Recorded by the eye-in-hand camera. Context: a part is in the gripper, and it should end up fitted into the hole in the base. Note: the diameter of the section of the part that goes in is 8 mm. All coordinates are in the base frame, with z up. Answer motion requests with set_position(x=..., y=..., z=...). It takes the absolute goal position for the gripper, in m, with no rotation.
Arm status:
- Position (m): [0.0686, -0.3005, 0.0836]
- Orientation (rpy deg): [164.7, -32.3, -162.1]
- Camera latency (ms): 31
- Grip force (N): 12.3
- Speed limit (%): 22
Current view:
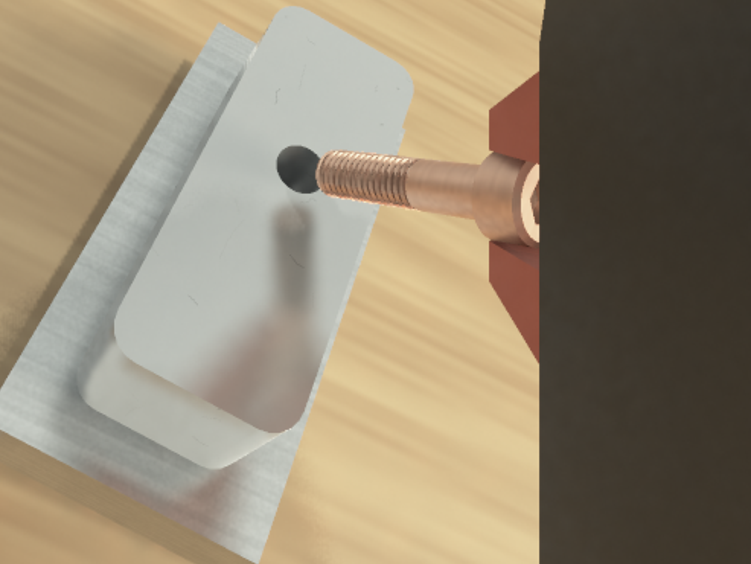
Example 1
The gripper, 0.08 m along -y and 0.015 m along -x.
set_position(x=0.0536, y=-0.3805, z=0.0836)
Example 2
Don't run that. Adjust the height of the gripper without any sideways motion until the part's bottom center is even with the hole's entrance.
set_position(x=0.0686, y=-0.3005, z=0.0750)
